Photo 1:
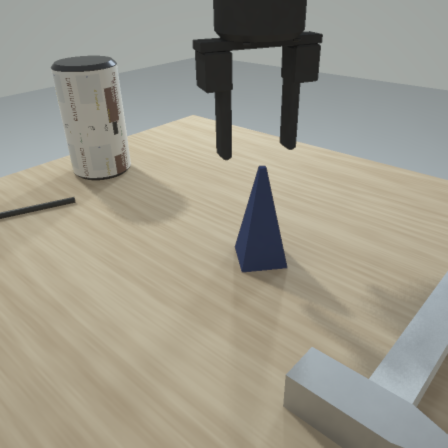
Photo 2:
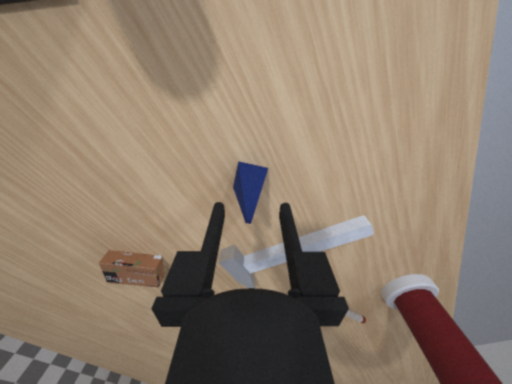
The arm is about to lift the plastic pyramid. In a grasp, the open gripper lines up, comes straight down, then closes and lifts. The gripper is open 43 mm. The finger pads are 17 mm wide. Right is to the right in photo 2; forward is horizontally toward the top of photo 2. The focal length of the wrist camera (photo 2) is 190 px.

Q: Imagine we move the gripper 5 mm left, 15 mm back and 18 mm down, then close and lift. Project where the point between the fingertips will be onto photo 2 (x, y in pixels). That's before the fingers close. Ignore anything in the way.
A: (246, 210)

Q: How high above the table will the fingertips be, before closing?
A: 65 mm

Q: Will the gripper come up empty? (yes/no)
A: no

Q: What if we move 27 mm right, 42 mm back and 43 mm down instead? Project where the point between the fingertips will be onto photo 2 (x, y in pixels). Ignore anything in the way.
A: (277, 214)

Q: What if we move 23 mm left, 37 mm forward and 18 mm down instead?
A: (221, 157)

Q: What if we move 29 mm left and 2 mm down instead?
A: (216, 207)

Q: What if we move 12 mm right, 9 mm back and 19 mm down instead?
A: (265, 203)
